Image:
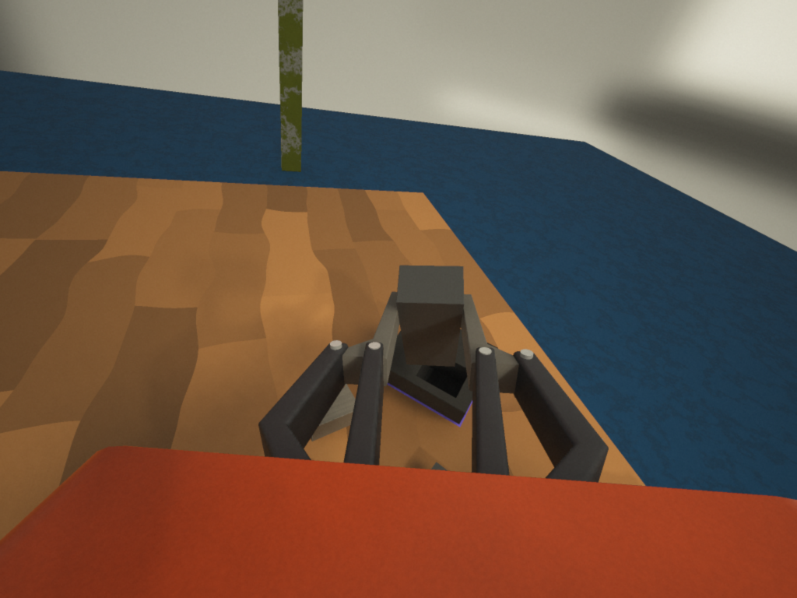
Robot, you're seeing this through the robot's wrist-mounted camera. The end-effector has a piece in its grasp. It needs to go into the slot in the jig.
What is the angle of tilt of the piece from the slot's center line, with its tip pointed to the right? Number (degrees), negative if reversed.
1
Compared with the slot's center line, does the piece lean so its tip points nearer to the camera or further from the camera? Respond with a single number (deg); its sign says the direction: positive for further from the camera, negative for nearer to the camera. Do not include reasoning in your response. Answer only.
-4
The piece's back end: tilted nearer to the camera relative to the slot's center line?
No
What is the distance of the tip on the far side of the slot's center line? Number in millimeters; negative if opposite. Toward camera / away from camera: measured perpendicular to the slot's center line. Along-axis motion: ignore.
2.8
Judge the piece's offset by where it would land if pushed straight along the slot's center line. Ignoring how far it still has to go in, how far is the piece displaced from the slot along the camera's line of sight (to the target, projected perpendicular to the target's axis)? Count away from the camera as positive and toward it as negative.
+2.8 mm
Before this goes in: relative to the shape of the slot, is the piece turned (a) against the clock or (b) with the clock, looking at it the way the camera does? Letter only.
a
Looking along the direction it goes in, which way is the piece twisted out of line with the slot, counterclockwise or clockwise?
It's twisted 27° counterclockwise out of line.
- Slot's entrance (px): (443, 373)
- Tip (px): (430, 350)
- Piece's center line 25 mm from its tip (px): (430, 334)
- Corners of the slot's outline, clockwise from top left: (431, 349), (470, 370), (456, 398), (415, 375)
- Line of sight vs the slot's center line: 16°
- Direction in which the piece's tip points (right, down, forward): [0.08, 0.51, 0.85]
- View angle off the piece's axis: 23°
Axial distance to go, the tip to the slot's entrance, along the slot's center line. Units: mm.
Unclear at this size: roughly 28 to 57 mm. A closer look would help.
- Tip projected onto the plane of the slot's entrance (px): (430, 367)
